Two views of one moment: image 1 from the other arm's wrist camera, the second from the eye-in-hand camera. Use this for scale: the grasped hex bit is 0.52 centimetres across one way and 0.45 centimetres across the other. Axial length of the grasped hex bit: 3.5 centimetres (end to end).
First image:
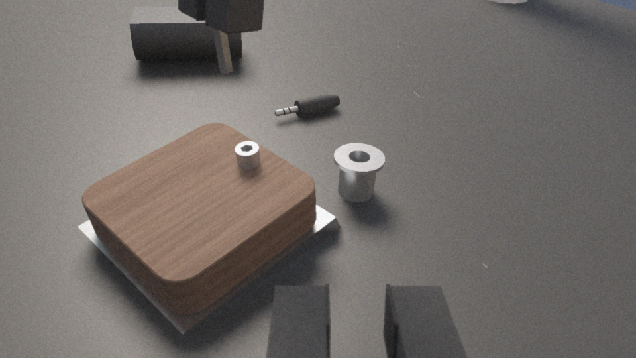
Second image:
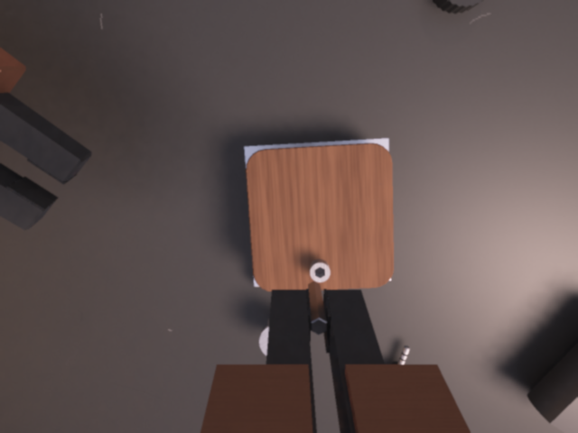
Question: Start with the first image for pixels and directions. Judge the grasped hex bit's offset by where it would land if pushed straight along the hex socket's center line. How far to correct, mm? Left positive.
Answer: -3 mm

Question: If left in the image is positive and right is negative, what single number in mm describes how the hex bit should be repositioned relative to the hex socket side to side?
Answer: -3 mm

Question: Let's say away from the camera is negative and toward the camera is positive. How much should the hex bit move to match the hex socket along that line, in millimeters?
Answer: -7 mm

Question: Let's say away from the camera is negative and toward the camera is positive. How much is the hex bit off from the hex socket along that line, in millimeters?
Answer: +7 mm
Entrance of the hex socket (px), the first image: (246, 148)
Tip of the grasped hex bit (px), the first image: (226, 70)
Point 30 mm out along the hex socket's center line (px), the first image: (237, 84)
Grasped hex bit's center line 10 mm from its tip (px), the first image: (221, 44)
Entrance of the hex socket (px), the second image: (320, 272)
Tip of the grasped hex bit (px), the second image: (313, 287)
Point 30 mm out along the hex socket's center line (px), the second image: (323, 294)
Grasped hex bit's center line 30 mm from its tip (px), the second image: (318, 320)
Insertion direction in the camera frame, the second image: [0.04, -0.14, 0.99]
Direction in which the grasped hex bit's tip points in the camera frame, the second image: [0.03, -0.13, 0.99]
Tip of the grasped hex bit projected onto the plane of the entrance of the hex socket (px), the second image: (311, 259)
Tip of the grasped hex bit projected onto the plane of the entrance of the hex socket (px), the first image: (240, 159)

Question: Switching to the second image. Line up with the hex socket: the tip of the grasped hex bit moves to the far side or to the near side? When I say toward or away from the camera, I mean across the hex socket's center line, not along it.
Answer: Far side

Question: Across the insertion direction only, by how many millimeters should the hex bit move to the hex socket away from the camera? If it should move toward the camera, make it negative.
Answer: +7 mm
